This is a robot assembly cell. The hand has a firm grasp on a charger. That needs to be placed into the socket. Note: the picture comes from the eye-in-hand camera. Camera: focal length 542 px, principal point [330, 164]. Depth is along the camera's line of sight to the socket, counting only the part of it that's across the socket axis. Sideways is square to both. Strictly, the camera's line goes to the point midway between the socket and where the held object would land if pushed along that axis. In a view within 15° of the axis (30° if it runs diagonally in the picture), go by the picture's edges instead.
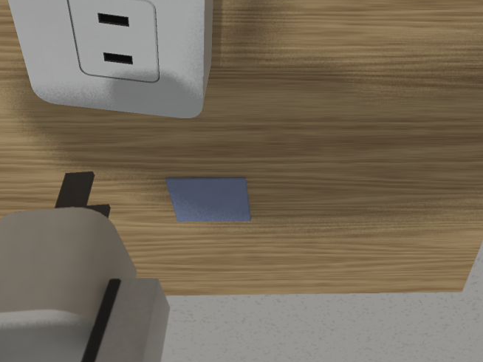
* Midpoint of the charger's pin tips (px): [89, 189]
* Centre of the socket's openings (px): [115, 39]
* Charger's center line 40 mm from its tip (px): [47, 346]
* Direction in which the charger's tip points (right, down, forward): [-0.09, -0.74, 0.66]
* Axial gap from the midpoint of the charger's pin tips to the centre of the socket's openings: 40.9 mm
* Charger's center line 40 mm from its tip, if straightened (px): [33, 345]
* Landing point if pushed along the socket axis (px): [126, 85]
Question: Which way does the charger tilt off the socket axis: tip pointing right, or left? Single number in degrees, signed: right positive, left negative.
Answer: -3
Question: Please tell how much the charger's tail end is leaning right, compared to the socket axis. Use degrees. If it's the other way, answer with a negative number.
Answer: 3
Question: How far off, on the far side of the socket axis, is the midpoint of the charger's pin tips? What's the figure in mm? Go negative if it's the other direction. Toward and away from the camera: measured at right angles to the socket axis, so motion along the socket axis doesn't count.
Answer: 14.4
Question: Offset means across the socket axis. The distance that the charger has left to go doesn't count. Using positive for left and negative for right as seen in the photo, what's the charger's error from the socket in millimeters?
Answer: -6.9 mm
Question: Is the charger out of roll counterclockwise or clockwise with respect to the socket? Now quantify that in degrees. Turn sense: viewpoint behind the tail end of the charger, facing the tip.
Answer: Counterclockwise, 10°
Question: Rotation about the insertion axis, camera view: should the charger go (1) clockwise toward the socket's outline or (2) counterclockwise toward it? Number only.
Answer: 1
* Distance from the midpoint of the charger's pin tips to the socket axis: 16.0 mm
